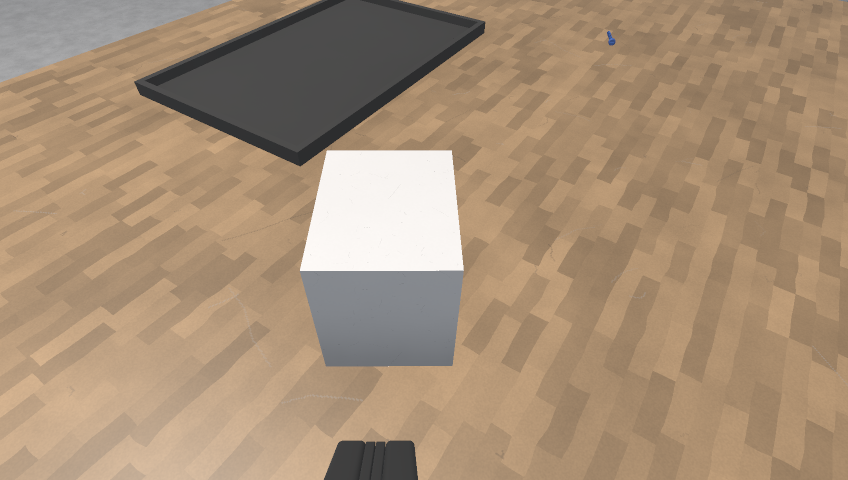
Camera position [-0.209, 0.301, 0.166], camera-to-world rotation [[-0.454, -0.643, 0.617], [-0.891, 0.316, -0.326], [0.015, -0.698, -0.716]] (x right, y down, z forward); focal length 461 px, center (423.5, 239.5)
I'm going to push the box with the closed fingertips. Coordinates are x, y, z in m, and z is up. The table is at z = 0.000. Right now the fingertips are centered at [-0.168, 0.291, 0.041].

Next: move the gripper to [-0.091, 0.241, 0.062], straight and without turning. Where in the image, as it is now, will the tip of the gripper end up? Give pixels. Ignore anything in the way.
[418, 180]

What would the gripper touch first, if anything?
The box

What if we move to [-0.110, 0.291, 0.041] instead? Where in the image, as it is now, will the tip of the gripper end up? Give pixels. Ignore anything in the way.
[308, 302]

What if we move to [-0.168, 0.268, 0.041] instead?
[454, 426]

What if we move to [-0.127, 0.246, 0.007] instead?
[447, 344]
